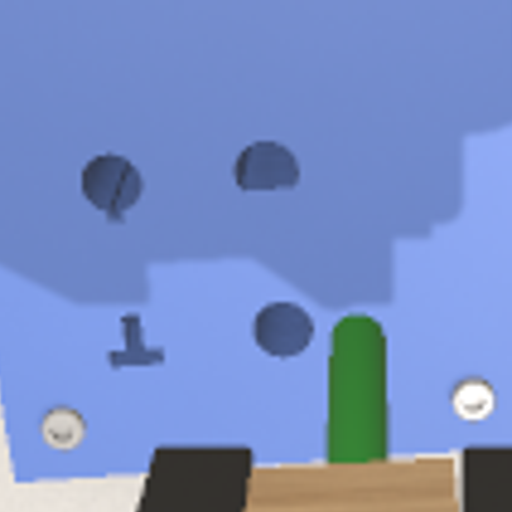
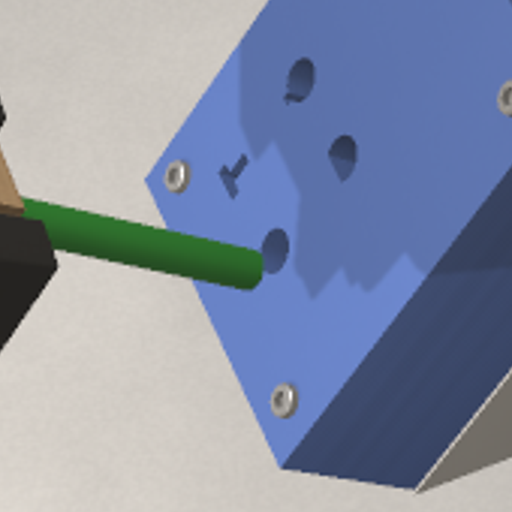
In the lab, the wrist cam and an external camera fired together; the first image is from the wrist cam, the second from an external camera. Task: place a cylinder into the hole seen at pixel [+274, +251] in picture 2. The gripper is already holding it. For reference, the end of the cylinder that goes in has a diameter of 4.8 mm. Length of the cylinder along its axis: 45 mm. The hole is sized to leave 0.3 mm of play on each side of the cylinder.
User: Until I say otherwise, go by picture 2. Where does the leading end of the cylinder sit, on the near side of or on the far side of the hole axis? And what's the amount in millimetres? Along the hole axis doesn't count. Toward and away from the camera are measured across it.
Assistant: Near side, 6.6 mm
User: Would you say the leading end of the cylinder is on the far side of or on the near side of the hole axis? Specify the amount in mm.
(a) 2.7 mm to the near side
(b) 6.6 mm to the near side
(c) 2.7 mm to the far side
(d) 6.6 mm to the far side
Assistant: b
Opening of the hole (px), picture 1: [283, 329]
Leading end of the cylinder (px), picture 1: [357, 338]
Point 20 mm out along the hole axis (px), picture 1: [273, 430]
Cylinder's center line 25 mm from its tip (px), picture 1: [357, 477]
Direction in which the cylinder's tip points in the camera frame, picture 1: [0.00, -0.41, 0.91]
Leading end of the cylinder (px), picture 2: [252, 270]
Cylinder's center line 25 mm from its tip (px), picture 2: [62, 228]
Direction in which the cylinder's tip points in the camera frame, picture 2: [0.67, 0.11, 0.74]
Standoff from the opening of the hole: 7.1 mm
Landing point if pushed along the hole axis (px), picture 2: [302, 281]
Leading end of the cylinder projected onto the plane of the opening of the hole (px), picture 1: [357, 306]
